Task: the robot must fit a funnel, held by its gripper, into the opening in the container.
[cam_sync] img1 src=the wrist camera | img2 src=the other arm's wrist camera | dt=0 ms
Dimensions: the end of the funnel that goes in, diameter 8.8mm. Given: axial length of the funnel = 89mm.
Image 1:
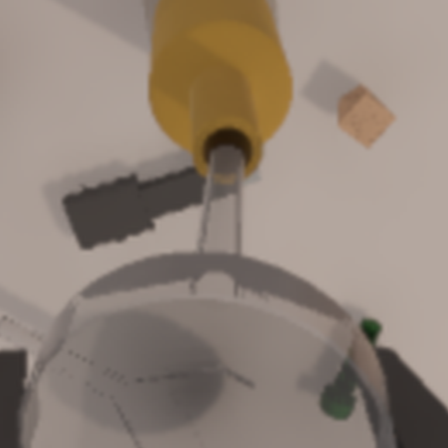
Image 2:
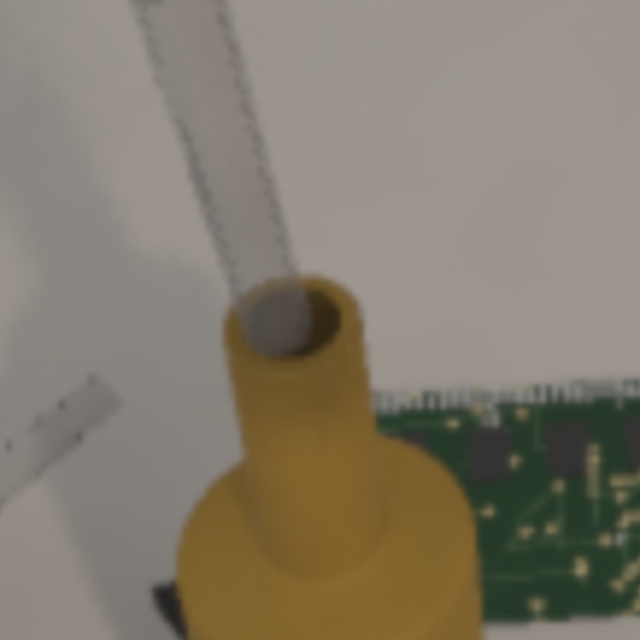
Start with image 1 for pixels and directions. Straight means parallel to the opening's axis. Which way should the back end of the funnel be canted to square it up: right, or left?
It should be canted right.
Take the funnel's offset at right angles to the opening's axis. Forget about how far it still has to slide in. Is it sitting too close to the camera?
No
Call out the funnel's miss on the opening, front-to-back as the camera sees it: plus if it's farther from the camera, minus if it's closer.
+1.9 mm
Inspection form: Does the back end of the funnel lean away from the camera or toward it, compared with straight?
The back end leans 2° away from the camera.
